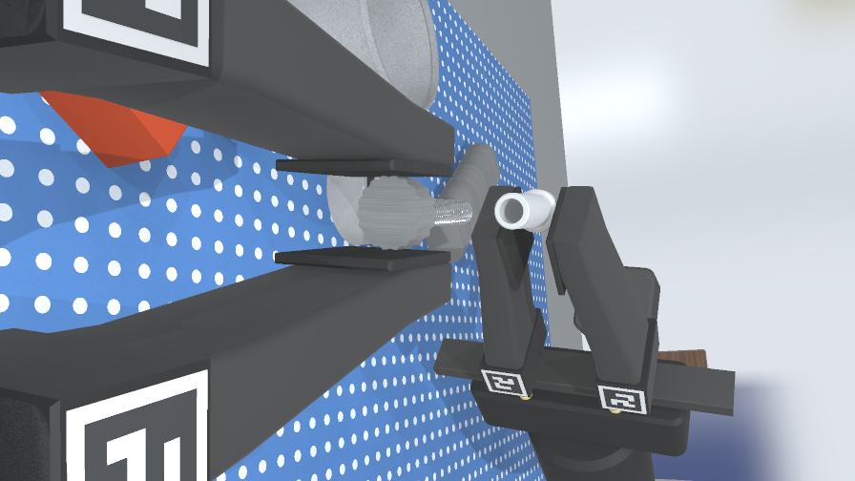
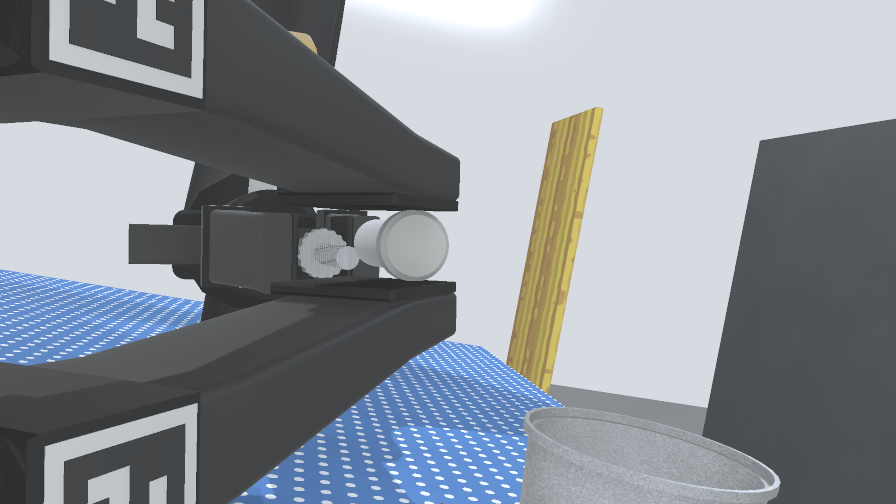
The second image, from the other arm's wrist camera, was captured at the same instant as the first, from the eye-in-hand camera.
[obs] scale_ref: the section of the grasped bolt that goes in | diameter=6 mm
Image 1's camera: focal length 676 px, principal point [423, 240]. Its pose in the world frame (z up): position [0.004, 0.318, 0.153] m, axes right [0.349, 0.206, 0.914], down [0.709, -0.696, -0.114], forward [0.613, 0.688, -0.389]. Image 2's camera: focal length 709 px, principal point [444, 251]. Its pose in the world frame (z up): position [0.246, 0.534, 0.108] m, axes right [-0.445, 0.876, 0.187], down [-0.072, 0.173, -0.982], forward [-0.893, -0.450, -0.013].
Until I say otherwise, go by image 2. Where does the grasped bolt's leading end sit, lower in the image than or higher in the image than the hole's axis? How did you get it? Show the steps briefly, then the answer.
Tip at [348, 258], hole at [376, 242]
Gap along the axis ≈ 24.6 mm
Pushed straight in, it lands at [374, 262]
Its miss has a component of 20.2 px toward the bottom of the picture
Scale that way ≈ 4.69 px/mm
Offset = 20.2 / 4.69 = 4.3 mm
=> lower
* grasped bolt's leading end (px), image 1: [461, 212]
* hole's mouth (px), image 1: [511, 211]
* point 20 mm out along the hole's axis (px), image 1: [485, 211]
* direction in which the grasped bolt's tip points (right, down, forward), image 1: [0.43, -0.04, 0.90]
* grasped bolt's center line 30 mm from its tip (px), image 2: [324, 253]
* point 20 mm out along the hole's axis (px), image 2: [354, 241]
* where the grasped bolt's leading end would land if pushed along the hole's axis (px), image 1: [496, 211]
